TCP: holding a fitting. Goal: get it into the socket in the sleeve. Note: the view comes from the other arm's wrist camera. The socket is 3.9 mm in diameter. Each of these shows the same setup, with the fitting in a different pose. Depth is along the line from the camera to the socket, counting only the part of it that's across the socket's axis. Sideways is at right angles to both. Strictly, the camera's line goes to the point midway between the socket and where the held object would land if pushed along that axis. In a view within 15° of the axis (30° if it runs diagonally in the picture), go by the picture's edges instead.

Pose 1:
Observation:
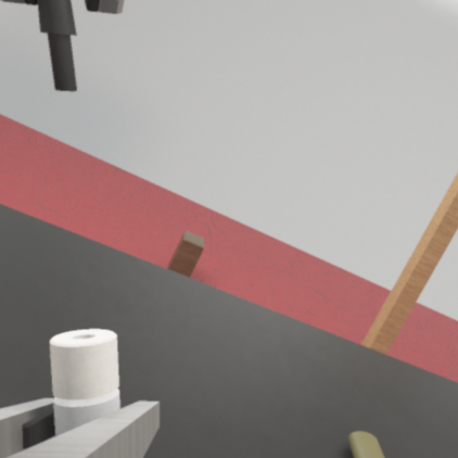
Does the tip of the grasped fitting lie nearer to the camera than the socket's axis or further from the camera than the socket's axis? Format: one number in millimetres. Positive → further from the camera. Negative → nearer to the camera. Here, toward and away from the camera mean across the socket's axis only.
3.2
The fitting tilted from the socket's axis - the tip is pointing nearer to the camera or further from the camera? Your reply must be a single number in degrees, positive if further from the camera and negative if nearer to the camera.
11

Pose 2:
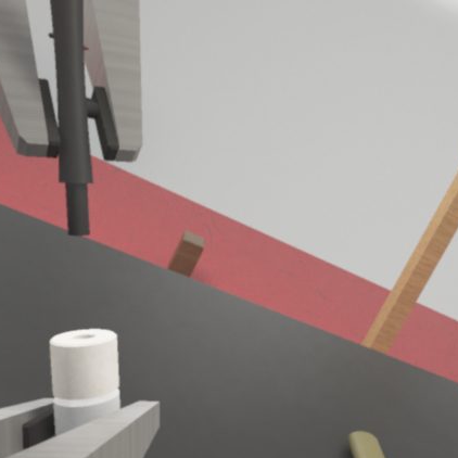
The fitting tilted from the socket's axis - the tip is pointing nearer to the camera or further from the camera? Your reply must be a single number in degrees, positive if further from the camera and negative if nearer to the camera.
0

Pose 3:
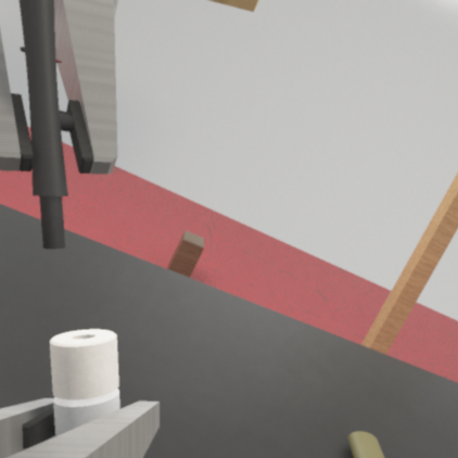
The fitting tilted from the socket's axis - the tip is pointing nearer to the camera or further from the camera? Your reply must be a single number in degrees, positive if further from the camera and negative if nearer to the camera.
-2

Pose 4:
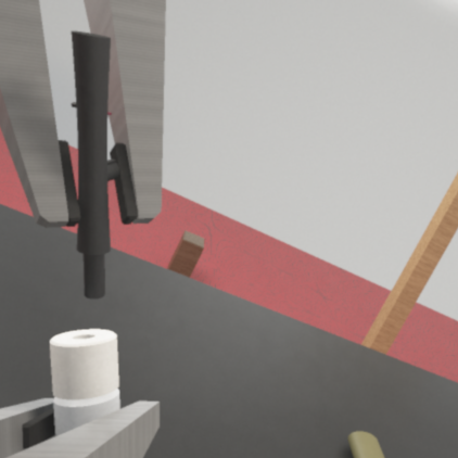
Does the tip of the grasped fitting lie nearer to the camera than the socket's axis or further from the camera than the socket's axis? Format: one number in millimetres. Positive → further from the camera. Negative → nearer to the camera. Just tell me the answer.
0.5
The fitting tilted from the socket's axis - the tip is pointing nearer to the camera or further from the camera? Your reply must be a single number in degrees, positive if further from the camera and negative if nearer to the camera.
16

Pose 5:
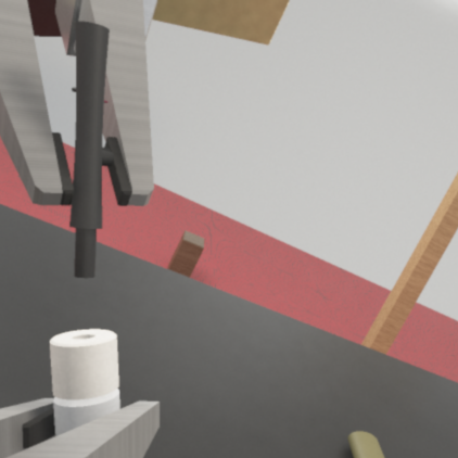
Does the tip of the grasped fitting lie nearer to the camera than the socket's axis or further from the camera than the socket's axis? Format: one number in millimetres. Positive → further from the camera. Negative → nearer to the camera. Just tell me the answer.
3.3
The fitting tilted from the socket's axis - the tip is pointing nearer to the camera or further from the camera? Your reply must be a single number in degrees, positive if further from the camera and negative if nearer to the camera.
-1

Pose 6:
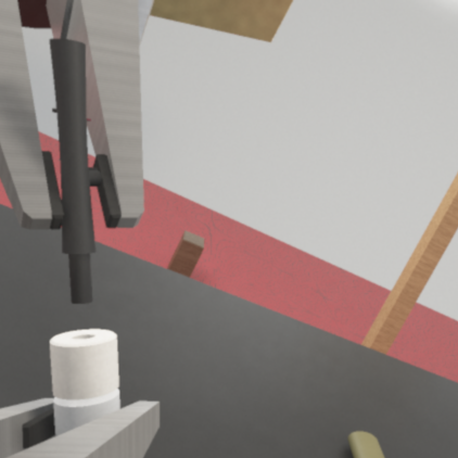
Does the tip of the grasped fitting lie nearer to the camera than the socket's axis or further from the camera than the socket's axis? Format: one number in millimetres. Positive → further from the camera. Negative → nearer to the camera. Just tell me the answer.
0.0
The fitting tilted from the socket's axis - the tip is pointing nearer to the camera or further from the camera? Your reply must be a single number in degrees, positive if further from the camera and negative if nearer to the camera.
0

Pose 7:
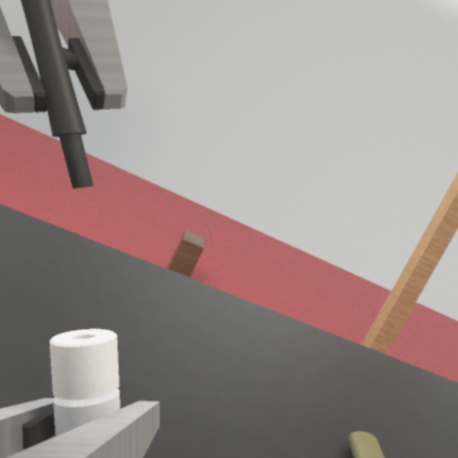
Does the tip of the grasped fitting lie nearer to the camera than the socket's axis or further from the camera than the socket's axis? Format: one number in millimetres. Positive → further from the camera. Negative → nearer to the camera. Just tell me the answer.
0.2

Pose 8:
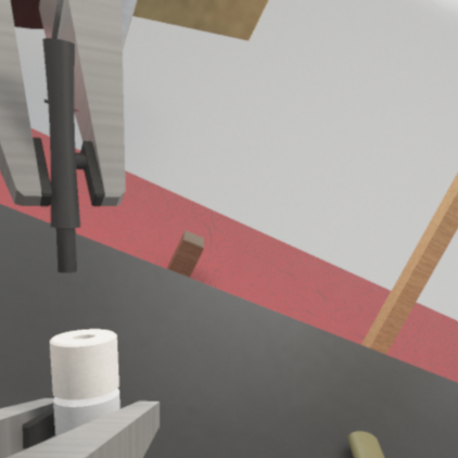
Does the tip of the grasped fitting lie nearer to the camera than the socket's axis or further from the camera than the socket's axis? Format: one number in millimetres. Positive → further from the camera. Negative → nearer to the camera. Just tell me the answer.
17.7
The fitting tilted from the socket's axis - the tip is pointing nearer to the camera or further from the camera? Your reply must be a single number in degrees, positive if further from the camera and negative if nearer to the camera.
0
